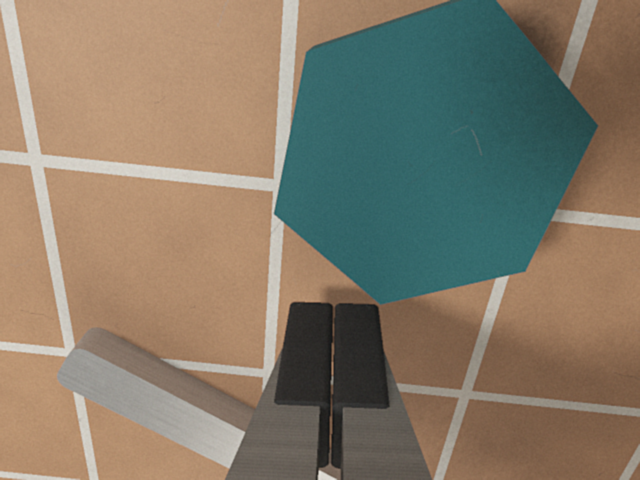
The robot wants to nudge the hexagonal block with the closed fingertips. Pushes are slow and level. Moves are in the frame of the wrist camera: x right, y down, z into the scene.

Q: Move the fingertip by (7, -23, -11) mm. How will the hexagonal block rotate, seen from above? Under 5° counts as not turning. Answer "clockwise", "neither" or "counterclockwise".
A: neither
